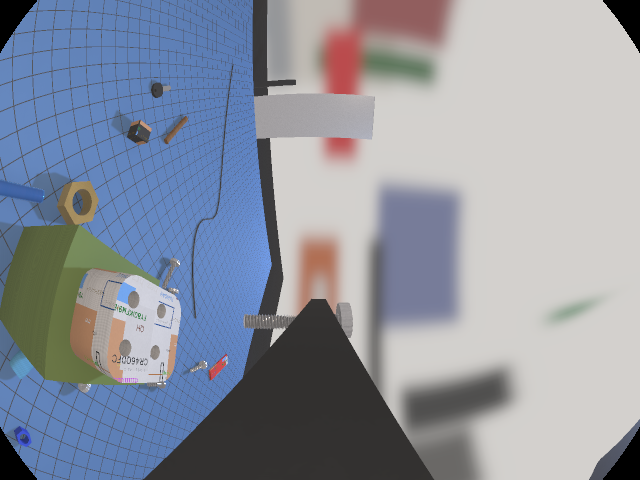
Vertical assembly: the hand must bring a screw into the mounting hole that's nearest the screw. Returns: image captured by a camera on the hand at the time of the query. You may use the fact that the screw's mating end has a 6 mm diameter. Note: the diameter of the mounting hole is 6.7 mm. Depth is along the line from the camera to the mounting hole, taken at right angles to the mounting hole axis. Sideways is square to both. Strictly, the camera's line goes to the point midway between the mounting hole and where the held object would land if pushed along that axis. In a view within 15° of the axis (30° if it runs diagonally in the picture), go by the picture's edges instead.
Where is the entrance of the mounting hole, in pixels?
(161, 311)
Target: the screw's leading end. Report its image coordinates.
(244, 321)
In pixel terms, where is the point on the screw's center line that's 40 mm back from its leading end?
(346, 320)
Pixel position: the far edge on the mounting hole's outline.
(165, 312)
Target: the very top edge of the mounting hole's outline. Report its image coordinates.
(162, 303)
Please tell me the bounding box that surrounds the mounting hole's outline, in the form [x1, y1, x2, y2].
[156, 303, 165, 318]
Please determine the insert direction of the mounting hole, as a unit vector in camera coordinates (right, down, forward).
[-1.00, -0.03, 0.02]
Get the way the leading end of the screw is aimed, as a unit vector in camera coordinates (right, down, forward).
[-1.00, 0.00, -0.09]
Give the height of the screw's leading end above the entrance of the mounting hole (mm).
40 mm
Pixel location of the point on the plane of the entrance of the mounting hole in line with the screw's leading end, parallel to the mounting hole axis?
(164, 308)
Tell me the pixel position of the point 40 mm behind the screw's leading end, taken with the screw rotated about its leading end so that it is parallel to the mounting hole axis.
(347, 327)
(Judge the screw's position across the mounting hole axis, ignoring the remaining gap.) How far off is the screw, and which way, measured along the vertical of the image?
2 mm toward the top
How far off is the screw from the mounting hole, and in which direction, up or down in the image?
2 mm up
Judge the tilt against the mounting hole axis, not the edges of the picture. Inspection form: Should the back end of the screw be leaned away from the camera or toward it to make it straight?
The back end should be leaned 5° toward the camera.
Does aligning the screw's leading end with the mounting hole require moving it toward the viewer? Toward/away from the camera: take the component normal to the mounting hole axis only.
yes
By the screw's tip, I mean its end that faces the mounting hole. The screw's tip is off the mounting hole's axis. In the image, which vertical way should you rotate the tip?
Up
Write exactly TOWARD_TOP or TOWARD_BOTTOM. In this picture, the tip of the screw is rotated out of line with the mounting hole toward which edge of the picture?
TOWARD_BOTTOM
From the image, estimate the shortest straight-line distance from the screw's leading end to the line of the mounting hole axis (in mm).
3 mm
